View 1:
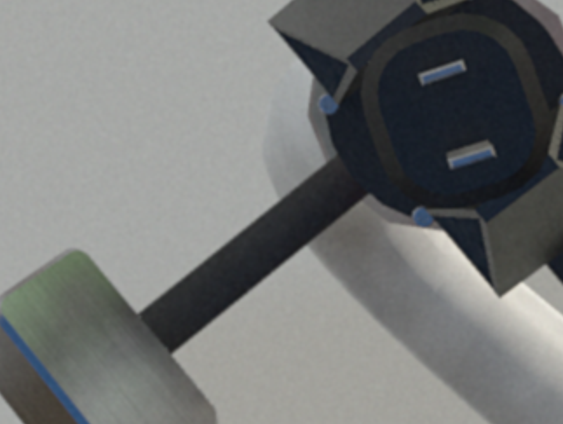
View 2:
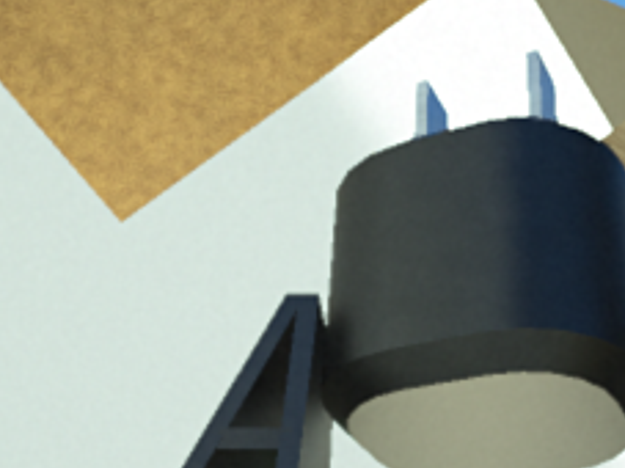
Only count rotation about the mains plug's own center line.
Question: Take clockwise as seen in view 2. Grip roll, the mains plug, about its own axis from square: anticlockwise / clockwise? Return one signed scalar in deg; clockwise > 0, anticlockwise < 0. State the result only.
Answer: -21
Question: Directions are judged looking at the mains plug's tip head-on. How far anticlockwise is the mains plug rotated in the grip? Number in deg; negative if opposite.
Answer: -21
